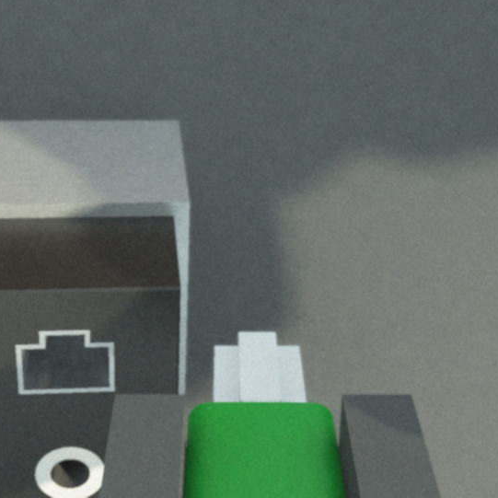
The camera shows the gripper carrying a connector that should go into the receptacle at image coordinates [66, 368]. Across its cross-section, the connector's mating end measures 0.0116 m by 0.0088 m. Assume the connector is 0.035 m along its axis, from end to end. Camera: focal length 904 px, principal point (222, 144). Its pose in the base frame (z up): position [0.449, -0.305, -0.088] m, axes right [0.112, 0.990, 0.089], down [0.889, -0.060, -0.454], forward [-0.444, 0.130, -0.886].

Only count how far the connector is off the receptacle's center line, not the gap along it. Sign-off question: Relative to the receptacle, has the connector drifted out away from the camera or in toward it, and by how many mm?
In toward the camera, 1.1 mm
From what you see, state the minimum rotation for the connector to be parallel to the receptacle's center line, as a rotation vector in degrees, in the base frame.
[-3, 3, 5]
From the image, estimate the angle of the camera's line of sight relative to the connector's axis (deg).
35 deg
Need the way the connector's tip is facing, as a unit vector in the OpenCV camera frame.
[0.00, -0.37, 0.93]
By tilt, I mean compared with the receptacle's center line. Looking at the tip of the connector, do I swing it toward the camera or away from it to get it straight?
Toward
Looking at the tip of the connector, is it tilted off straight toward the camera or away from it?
Away
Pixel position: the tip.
(256, 364)
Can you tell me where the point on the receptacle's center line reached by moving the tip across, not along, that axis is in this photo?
(64, 385)
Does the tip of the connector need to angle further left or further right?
Further left
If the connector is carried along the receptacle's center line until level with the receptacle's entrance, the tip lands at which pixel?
(253, 348)
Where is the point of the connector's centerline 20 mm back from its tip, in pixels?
(261, 464)
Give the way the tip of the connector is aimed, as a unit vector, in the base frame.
[-0.74, 0.15, -0.66]
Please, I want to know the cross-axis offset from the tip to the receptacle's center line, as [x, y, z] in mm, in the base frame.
[-0.1, -26.6, -1.9]
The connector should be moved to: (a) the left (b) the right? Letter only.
a
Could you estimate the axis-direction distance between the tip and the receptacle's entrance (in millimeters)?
3.7 mm
